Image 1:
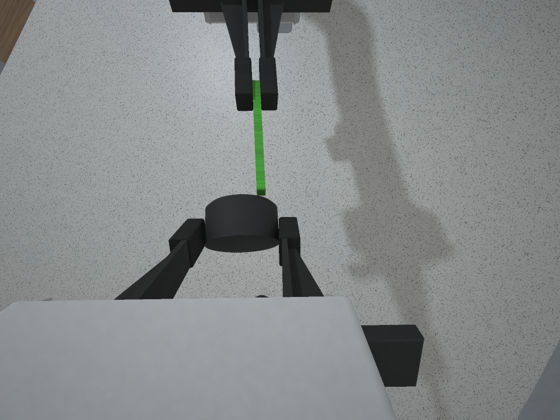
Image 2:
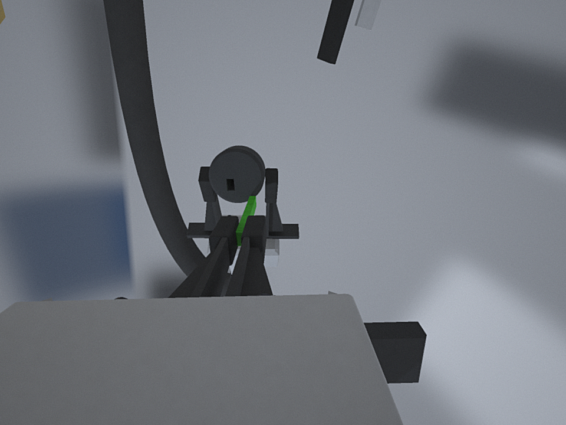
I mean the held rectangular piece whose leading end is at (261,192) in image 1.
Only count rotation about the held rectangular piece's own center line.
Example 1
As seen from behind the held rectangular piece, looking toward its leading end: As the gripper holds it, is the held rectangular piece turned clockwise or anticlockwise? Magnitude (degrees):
0 degrees
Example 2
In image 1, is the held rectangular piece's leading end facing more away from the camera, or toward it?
Toward
